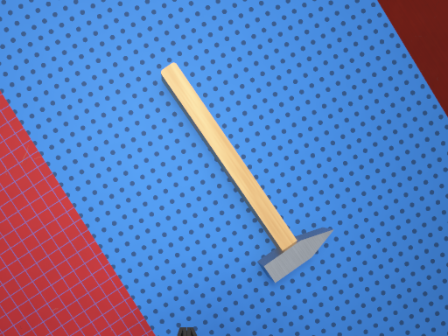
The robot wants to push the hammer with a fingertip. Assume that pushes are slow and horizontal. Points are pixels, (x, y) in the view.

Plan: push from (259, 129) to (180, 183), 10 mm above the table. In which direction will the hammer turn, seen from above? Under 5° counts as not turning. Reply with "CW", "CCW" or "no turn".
CCW
